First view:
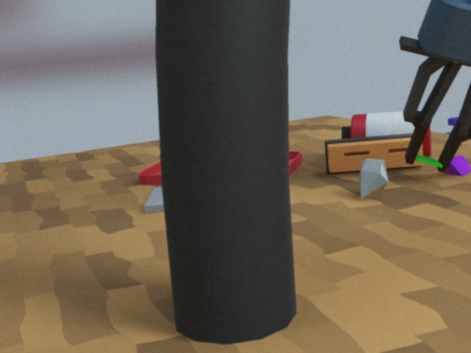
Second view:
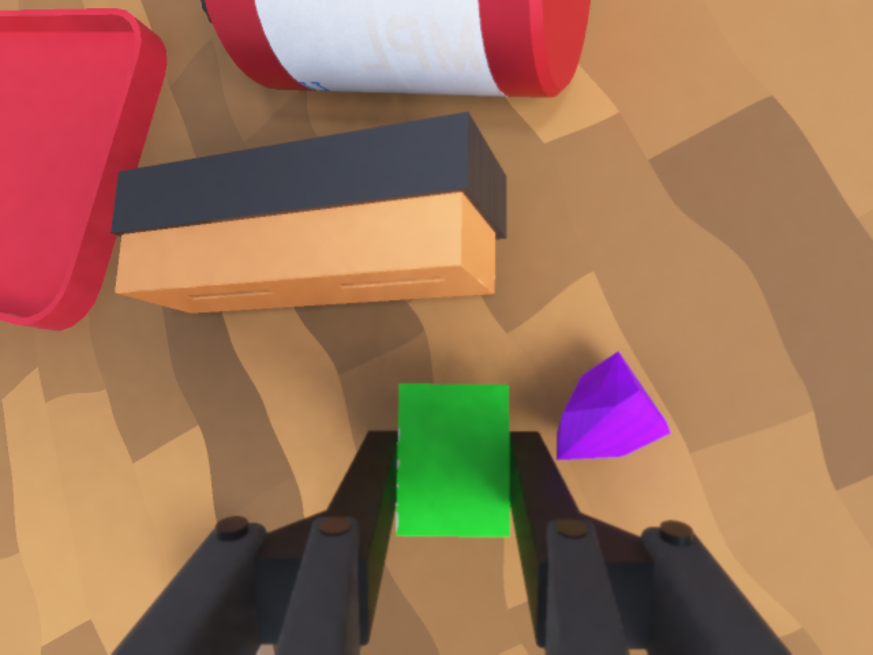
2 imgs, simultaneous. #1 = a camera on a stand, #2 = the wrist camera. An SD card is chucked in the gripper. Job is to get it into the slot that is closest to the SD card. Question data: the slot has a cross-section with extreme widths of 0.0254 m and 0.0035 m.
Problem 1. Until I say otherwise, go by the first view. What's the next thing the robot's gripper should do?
Twist the SD card 19° anticlockwise, as seen from its tail end. Move the SD card 15 mm to the left and 2 mm toward the top of the picture. Then slide it straight in.
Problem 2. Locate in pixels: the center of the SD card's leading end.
(422, 156)
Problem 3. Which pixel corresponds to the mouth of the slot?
(401, 150)
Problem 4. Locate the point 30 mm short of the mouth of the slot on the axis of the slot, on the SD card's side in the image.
(407, 155)
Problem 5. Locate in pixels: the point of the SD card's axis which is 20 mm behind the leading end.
(426, 160)
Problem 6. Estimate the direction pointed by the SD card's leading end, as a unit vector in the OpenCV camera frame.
[0.07, -0.23, 0.97]
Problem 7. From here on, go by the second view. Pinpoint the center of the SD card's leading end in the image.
(454, 384)
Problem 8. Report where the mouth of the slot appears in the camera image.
(388, 282)
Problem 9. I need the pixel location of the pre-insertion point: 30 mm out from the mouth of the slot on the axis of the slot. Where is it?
(384, 413)
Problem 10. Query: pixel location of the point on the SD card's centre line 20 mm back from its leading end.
(453, 477)
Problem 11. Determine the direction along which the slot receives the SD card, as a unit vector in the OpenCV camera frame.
[0.02, -0.98, 0.18]
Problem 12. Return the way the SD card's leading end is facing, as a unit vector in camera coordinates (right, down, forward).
[0.01, -0.99, 0.17]
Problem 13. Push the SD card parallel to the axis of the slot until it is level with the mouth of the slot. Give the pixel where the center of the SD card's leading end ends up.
(455, 281)
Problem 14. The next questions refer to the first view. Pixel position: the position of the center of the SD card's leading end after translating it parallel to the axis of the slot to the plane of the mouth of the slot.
(417, 152)
